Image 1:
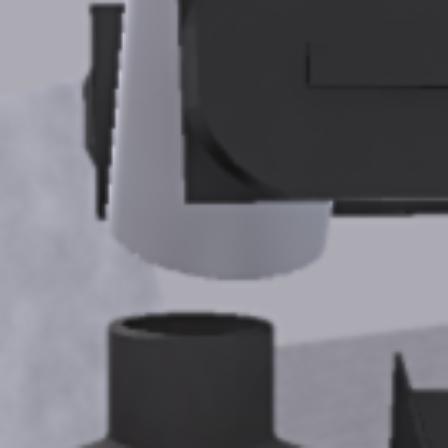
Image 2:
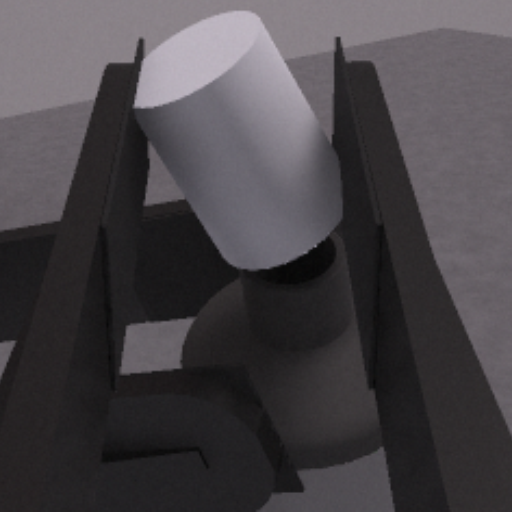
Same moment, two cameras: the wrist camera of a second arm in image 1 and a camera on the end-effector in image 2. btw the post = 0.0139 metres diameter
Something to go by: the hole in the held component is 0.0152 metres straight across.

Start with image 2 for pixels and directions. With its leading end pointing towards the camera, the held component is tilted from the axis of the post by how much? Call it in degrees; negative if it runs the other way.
1
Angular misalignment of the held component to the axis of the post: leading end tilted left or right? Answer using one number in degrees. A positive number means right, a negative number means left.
20
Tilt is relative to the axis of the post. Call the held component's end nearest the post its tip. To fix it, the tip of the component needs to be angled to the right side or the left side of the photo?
It needs to be angled to the left side.
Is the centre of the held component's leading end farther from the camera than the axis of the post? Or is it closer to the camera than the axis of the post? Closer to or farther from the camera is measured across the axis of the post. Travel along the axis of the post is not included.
closer
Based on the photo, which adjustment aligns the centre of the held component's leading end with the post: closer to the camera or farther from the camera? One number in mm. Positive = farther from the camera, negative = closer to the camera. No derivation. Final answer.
2.2
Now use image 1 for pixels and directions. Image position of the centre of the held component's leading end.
(216, 231)
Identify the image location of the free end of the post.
(191, 323)
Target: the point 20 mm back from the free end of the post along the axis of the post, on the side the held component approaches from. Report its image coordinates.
(191, 79)
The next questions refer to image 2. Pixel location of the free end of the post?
(291, 254)
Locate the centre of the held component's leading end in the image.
(286, 215)
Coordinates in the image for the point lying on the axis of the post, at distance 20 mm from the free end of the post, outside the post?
(271, 116)
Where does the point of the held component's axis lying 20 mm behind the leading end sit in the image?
(208, 85)
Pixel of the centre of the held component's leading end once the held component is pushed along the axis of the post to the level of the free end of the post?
(293, 265)
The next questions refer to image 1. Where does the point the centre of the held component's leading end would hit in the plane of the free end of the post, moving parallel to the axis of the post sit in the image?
(216, 321)
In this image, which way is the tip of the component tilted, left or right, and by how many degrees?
Left, 6 degrees
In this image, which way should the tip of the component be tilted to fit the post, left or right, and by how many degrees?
Right, 6 degrees
